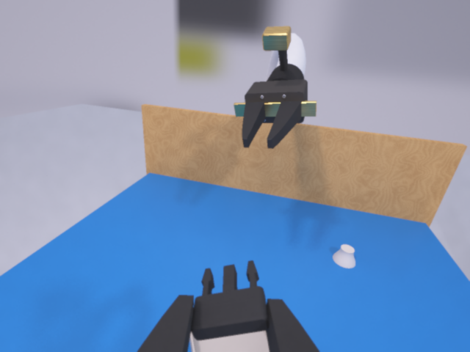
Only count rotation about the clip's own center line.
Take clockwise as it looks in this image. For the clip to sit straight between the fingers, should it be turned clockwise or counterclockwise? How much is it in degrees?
Clockwise, 17 degrees
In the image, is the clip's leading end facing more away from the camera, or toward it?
Away
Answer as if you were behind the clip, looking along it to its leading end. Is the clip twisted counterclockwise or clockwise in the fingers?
Counterclockwise
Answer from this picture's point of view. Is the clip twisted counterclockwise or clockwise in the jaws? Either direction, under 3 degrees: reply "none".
Counterclockwise
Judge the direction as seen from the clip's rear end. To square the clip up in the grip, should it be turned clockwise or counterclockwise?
Clockwise
